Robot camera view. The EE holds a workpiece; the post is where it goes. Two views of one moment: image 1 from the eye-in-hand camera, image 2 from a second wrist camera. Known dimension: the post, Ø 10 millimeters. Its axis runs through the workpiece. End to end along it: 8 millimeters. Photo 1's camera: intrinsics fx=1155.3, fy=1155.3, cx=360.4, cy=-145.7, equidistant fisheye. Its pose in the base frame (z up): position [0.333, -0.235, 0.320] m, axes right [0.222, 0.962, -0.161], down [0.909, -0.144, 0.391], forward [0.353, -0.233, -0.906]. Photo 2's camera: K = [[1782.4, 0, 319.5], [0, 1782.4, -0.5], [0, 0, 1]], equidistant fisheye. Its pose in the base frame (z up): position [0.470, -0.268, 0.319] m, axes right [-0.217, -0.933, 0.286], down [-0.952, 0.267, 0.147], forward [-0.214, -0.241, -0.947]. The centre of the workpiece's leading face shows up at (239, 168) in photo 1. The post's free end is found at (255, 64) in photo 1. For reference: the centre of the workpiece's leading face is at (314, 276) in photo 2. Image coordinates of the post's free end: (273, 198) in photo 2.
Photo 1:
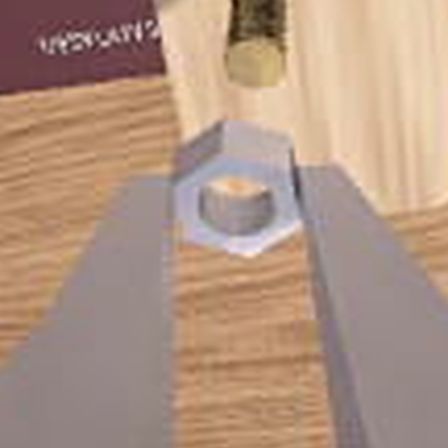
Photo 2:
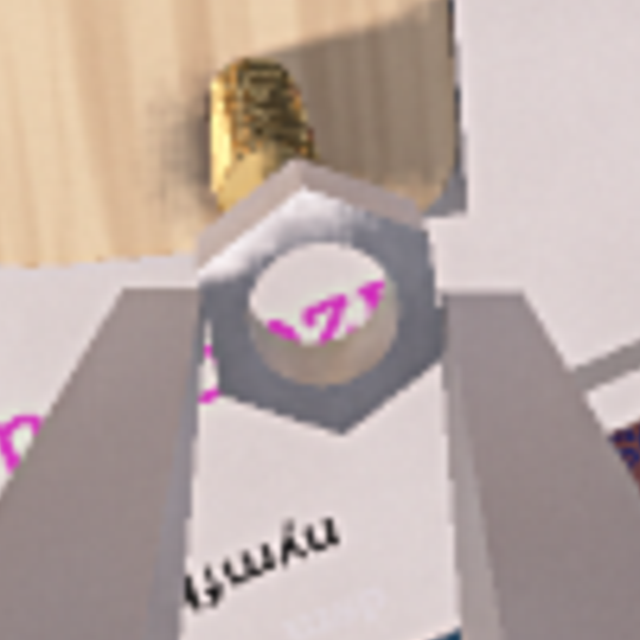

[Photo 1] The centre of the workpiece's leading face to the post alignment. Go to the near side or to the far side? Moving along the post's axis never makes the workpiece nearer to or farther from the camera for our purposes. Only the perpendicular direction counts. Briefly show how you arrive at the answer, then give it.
Photo 1: leading end at (239, 168), post at (255, 64)
Photo 2: leading end at (314, 276), post at (273, 198)
Let g be the gap along the axis, d the offset away from photo 1's camera, and s the offset to the right in photo 1
s ≈ -1.5 mm
In photo 1 it looks 14.5 mm out along the axis: 0.54 g + 0.84 d + 0.01 s = 14.5
In photo 2 it looks 6.1 mm out along the axis: 0.29 g - 0.92 d - 0.26 s = 6.1
Solving: g = 24.5 mm, d = 1.5 mm
Answer: Near side
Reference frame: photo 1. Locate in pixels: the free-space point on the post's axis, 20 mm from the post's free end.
(251, 141)
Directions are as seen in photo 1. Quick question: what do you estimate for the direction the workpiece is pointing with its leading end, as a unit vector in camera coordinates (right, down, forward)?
[-0.05, -0.38, 0.92]
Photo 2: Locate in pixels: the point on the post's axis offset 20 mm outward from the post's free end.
(287, 272)
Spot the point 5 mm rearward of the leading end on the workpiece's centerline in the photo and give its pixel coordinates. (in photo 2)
(319, 298)
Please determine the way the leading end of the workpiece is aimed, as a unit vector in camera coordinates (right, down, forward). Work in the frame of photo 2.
[-0.08, -0.17, 0.98]
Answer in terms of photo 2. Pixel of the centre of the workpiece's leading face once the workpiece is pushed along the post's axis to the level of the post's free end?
(292, 184)
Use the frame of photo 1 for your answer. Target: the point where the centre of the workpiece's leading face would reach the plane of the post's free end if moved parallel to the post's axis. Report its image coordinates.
(245, 71)
